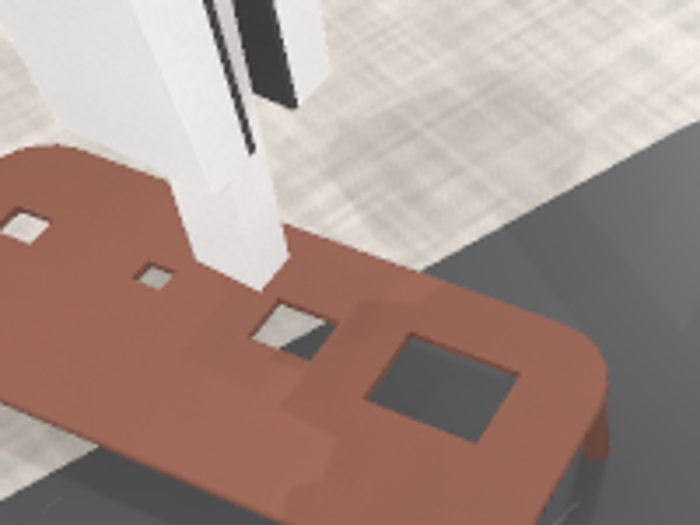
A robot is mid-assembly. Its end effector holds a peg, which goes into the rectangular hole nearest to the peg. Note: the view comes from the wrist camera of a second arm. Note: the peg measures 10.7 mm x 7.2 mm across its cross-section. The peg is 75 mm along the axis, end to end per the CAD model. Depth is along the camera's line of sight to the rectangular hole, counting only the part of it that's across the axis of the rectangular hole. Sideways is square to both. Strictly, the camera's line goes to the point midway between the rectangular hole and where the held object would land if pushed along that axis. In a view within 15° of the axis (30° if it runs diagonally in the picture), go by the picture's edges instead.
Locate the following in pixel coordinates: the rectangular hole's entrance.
(293, 328)
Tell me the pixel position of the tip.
(243, 258)
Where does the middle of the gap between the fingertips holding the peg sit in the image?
(198, 97)
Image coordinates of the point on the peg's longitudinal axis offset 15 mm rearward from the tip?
(224, 192)
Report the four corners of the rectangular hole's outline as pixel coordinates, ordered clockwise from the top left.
(277, 298), (339, 321), (309, 360), (246, 335)
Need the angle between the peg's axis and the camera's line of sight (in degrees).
37°
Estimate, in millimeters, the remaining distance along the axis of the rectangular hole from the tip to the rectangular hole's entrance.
21.7 mm
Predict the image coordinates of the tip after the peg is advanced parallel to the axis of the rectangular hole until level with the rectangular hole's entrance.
(284, 346)
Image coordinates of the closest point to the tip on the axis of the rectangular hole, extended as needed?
(253, 239)
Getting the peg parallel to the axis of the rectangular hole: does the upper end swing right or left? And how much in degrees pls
Left, 6°
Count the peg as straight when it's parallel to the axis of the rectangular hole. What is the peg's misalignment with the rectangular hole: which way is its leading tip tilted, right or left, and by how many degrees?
Left, 6 degrees
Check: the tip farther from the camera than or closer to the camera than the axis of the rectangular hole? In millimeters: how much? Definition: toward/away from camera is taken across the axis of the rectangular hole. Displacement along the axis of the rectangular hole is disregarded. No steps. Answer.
Closer, 2.9 mm
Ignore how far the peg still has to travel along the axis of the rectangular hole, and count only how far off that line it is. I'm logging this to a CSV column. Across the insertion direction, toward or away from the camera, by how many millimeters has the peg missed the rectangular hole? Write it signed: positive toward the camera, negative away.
2.9
